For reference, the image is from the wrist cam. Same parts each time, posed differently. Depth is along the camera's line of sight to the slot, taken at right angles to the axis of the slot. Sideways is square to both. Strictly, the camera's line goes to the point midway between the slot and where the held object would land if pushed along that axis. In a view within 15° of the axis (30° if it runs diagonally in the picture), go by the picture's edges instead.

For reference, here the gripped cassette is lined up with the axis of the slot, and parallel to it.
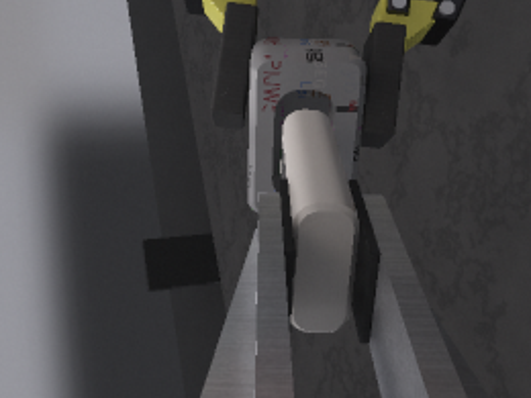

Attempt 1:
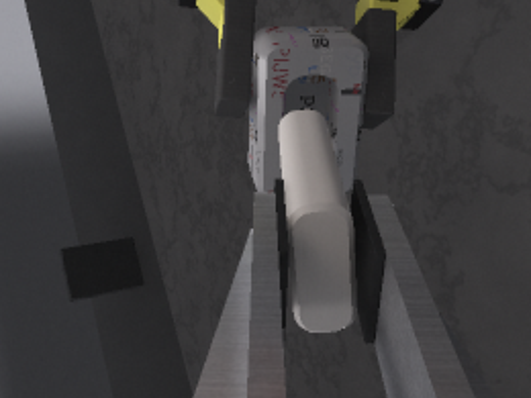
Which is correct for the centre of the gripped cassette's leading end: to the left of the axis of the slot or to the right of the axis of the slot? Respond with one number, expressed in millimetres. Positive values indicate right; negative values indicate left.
-5.7
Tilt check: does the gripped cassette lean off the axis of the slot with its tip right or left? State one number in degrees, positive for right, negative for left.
7
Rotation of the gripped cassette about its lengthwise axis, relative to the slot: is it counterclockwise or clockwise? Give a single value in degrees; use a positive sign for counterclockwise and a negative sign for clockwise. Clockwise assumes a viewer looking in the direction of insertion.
7
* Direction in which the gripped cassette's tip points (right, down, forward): [0.02, -0.44, 0.90]

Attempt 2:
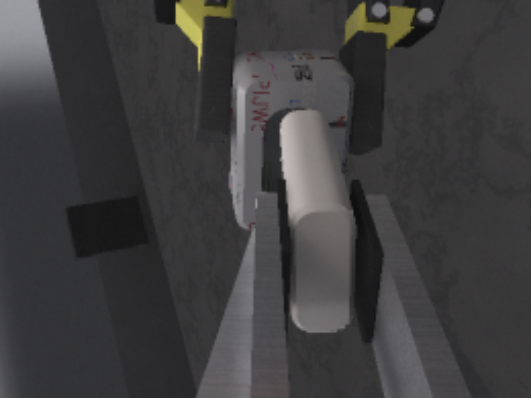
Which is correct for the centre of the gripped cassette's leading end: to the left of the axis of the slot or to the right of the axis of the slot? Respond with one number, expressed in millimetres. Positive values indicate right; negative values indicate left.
4.1
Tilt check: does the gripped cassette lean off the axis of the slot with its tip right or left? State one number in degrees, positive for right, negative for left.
6
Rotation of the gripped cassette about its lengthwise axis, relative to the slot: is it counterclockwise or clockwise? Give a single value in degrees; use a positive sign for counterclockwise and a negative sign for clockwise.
4
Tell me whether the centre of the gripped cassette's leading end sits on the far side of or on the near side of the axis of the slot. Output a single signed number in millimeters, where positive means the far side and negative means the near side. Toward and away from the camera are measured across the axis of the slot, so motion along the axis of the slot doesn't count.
-2.7
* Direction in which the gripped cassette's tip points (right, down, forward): [0.02, -0.44, 0.90]

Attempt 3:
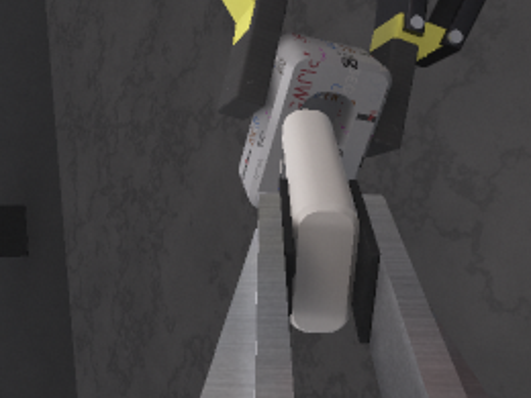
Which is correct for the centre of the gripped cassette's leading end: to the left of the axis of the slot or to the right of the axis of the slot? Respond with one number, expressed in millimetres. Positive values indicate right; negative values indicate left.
-6.9
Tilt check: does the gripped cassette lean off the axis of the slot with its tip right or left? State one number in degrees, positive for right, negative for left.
11
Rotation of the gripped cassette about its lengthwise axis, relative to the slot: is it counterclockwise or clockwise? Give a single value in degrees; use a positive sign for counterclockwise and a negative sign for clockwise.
14
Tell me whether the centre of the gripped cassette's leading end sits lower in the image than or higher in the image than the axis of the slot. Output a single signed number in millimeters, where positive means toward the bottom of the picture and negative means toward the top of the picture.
-1.5
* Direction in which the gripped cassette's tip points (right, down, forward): [0.02, -0.44, 0.90]

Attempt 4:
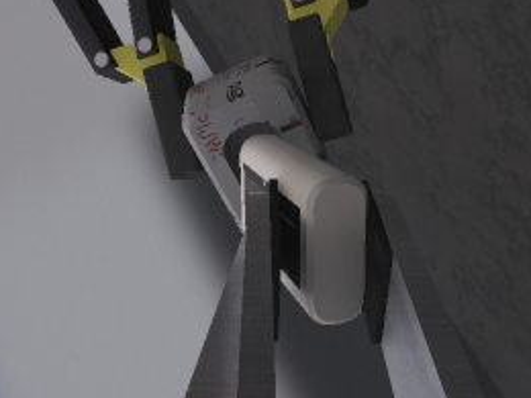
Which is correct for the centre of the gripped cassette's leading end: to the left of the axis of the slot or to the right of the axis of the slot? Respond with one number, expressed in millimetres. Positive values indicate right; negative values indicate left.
-2.0
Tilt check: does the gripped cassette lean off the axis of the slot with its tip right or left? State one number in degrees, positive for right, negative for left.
-15
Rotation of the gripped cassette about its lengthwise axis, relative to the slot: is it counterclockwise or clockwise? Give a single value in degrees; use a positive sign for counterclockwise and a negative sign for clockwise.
-26
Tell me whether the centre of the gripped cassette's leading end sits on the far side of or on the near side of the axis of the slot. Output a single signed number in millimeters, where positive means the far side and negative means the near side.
0.8
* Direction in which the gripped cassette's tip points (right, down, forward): [-0.24, -0.23, 0.94]

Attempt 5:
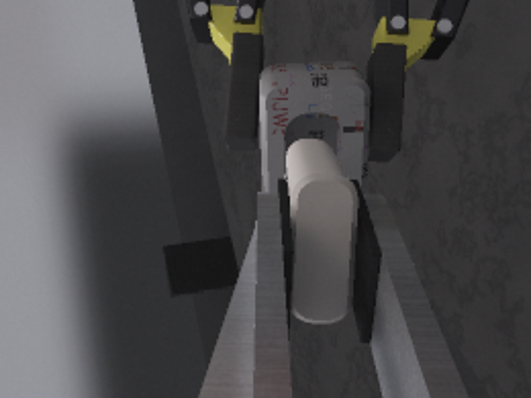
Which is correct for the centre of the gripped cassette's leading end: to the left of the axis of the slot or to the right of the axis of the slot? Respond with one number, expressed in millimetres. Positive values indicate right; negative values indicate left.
-2.8
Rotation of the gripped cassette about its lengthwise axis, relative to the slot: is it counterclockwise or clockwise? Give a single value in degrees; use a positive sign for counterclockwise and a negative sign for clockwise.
-3
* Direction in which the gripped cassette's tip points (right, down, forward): [0.05, -0.20, 0.98]

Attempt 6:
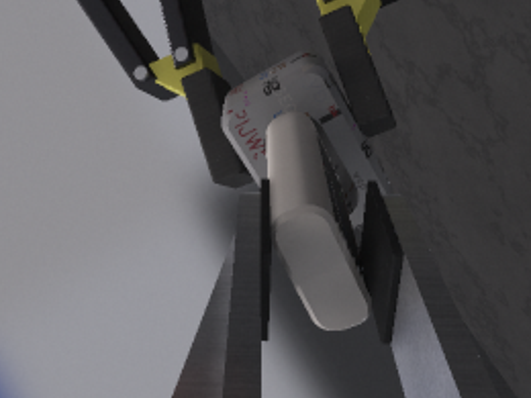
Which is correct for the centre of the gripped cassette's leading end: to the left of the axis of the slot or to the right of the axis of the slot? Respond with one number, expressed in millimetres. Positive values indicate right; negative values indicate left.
-1.6
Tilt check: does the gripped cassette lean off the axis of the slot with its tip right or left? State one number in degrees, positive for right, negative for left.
0
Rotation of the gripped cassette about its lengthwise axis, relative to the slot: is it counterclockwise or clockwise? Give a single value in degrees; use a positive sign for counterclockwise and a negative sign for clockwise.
-5
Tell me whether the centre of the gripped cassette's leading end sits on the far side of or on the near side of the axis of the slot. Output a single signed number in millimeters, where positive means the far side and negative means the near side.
-3.9
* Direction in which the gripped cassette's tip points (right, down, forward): [0.02, -0.44, 0.90]

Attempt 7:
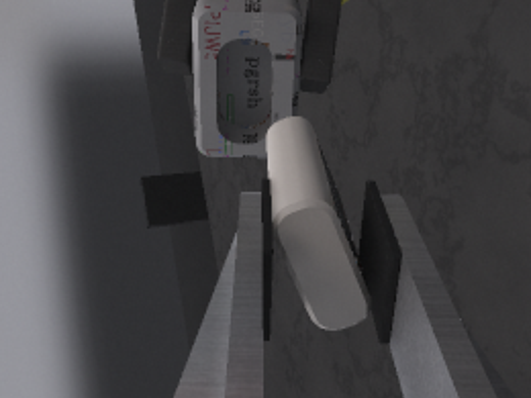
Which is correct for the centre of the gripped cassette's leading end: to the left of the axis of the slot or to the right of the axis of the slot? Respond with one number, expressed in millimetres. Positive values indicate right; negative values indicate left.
17.6
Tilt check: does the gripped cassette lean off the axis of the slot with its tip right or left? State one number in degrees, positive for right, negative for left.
-1
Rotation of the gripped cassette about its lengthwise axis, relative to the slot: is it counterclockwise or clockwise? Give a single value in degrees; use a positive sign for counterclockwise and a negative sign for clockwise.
24
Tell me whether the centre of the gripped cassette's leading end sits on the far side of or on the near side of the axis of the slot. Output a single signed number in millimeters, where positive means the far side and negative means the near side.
11.0
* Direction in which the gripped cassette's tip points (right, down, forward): [0.01, -0.40, 0.92]
